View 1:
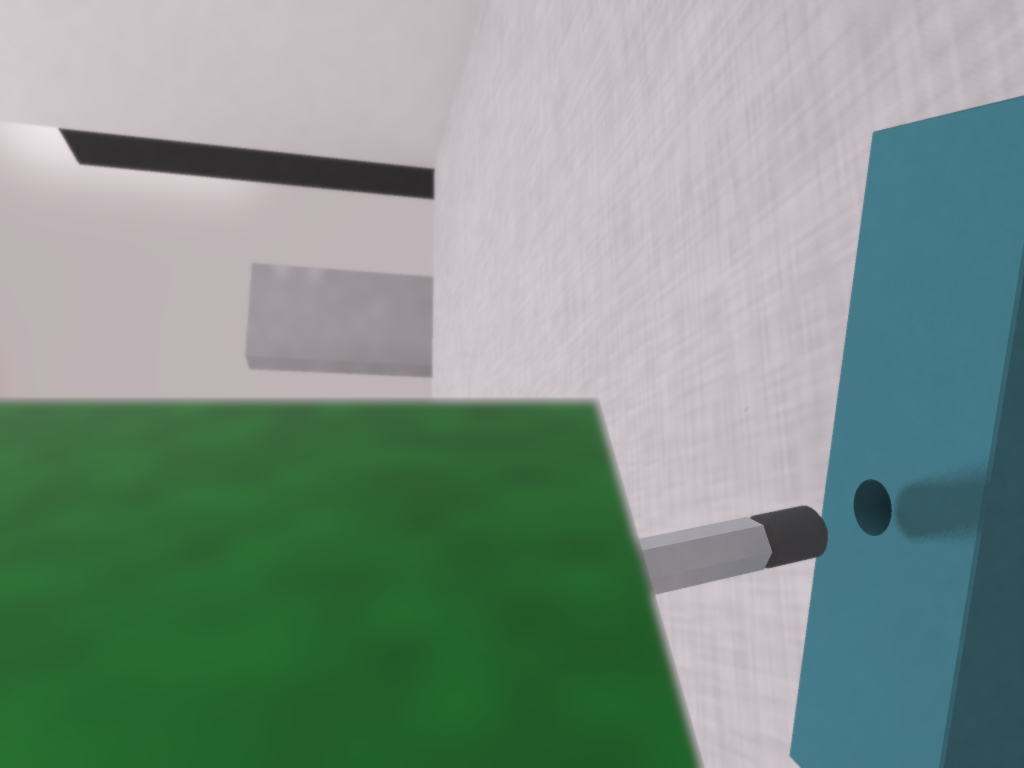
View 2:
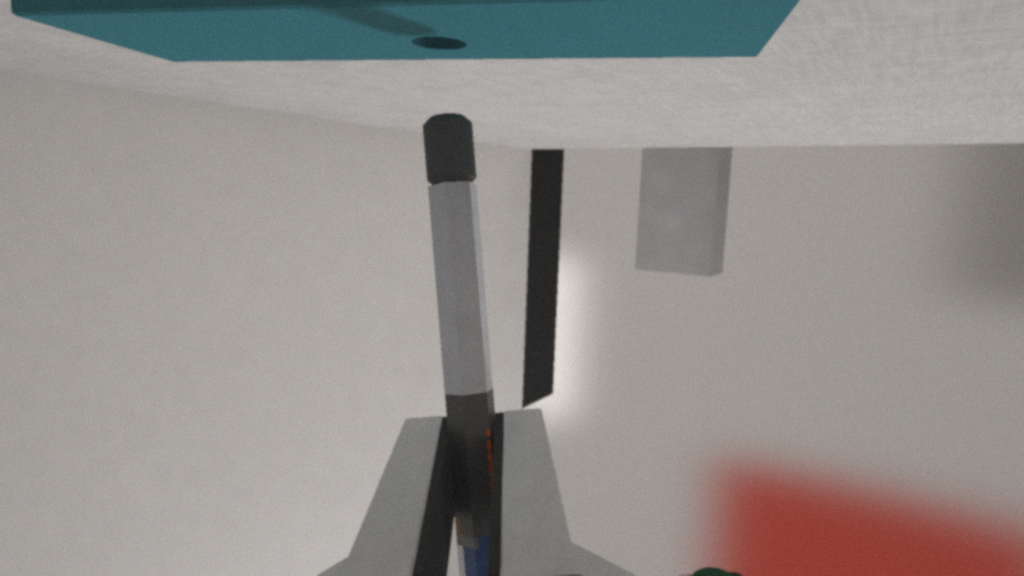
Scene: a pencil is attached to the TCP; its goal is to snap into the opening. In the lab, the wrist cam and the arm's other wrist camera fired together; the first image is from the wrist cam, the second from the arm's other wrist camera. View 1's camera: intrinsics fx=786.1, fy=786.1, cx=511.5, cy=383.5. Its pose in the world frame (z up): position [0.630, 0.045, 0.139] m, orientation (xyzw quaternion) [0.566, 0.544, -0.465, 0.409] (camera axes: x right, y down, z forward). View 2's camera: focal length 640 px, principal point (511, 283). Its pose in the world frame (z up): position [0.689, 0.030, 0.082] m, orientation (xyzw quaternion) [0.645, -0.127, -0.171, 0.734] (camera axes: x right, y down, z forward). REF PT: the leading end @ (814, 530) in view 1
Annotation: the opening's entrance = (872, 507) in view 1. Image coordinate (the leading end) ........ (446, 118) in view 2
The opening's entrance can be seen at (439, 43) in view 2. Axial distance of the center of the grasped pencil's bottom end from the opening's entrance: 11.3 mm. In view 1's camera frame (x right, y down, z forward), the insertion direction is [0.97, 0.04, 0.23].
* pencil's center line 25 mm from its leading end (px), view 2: (460, 287)
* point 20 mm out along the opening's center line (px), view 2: (436, 178)
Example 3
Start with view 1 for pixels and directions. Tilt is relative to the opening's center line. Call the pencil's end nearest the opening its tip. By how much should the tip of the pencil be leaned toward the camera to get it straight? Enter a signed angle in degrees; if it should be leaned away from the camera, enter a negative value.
4°
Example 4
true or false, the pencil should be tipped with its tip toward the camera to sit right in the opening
true
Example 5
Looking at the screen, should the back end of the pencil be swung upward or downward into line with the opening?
upward
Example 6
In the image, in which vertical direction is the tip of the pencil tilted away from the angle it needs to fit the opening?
Up
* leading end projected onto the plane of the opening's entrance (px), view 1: (884, 530)
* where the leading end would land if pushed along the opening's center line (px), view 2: (448, 38)
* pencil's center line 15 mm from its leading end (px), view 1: (723, 549)
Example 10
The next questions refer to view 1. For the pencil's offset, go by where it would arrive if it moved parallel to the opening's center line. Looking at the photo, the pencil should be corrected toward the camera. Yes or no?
No
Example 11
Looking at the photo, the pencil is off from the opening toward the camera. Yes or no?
Yes
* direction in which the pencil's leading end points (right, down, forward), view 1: [0.94, -0.12, 0.32]
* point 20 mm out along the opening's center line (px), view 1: (749, 506)
